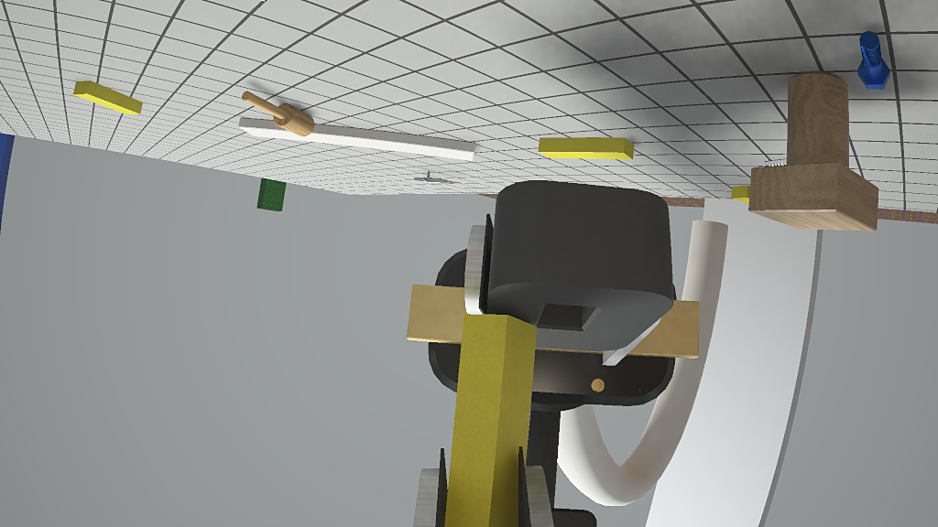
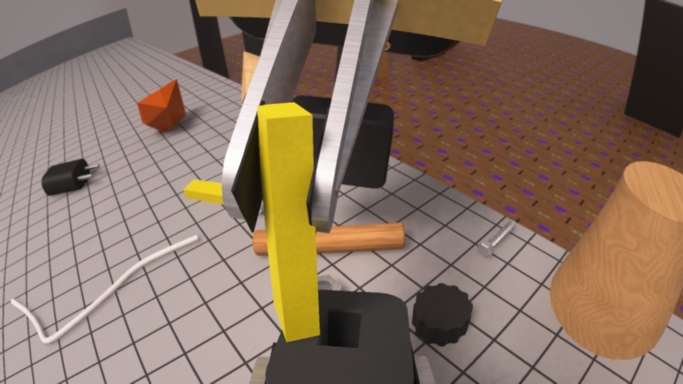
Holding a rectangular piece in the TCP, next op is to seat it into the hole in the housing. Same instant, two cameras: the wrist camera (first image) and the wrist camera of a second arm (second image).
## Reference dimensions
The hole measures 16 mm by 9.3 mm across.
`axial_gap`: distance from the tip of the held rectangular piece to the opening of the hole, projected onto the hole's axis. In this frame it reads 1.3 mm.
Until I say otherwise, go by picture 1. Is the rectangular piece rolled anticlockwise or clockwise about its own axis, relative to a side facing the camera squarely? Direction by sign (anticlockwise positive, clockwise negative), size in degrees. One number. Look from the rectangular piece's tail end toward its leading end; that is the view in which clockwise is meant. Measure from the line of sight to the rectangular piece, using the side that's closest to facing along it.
24
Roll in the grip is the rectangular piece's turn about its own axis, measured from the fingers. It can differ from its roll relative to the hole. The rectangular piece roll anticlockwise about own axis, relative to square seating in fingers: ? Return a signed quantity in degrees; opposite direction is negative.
26
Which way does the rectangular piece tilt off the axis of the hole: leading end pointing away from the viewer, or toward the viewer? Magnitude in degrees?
8 deg toward
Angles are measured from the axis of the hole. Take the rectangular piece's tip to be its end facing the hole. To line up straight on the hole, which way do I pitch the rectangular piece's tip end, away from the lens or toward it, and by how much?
Away from the lens, 8°
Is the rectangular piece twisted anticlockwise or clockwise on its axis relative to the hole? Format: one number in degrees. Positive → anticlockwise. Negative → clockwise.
25
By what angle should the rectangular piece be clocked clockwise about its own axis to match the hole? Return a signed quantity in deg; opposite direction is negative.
25
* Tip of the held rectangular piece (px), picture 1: (502,320)
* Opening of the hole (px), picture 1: (565,318)
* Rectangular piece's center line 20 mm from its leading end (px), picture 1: (493,426)
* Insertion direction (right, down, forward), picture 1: [0.10, -0.93, 0.36]
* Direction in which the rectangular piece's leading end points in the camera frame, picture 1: [0.09, -0.97, 0.23]
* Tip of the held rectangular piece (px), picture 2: (295,319)
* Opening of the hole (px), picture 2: (341,326)
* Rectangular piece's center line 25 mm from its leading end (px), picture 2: (288,236)
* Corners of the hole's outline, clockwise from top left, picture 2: (327,309), (361,311), (358,346), (319,343)
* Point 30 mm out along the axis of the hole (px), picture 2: (343,217)
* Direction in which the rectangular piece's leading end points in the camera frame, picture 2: [0.00, 0.92, 0.39]
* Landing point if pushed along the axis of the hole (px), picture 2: (296,323)
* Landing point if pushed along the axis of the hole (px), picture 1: (502,313)
